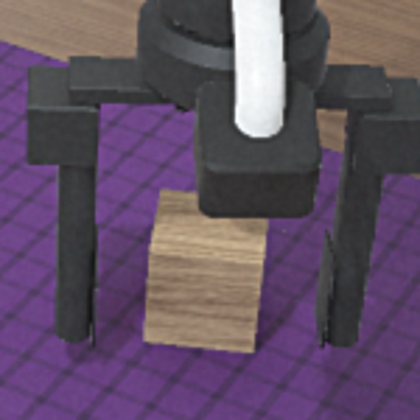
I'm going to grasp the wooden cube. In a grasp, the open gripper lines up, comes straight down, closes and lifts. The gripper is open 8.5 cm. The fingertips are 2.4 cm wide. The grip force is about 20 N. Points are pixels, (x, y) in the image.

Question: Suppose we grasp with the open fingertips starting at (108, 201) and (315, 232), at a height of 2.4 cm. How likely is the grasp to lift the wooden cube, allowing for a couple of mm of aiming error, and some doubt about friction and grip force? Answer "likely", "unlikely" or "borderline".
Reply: unlikely
